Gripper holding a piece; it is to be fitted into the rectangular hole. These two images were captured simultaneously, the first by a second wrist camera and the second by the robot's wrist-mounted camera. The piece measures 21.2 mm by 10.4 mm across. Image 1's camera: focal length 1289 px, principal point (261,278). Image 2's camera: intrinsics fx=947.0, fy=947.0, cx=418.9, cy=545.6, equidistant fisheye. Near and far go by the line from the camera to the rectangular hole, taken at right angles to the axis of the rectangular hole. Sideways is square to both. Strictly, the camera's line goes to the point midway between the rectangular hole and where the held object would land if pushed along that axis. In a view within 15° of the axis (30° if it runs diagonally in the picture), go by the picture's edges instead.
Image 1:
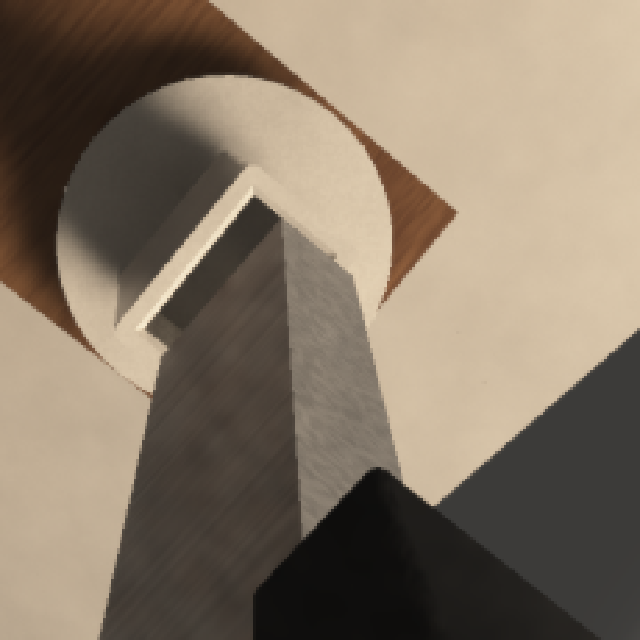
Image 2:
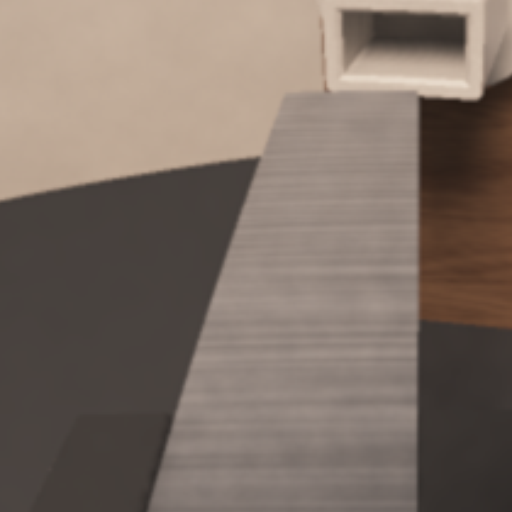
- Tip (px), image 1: (256,317)
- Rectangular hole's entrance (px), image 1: (236,292)
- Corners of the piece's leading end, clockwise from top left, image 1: (281,217), (353,276), (231,411), (160,356)
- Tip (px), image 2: (352,120)
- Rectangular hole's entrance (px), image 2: (402,47)
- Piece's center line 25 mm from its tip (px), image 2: (341,182)
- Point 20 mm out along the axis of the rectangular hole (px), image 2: (380,80)
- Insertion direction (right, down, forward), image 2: [0.18, -0.73, 0.66]
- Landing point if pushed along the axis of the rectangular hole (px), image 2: (395,56)
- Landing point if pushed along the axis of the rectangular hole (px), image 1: (232,275)
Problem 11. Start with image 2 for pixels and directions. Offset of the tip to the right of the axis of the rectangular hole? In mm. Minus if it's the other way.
-0.2
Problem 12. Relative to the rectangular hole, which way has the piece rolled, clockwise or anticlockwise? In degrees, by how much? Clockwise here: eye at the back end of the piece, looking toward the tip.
0°
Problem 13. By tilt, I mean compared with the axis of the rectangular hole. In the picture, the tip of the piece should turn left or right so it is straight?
right
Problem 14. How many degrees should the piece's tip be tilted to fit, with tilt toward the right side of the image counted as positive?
8°
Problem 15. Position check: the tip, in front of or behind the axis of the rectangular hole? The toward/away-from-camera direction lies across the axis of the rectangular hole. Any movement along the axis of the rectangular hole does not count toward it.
Behind
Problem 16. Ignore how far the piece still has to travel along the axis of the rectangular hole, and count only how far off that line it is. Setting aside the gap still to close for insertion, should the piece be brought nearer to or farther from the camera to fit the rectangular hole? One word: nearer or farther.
nearer
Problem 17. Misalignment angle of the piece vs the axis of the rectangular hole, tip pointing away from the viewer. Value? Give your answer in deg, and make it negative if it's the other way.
6
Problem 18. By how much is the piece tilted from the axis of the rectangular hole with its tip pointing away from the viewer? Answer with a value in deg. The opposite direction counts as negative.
6
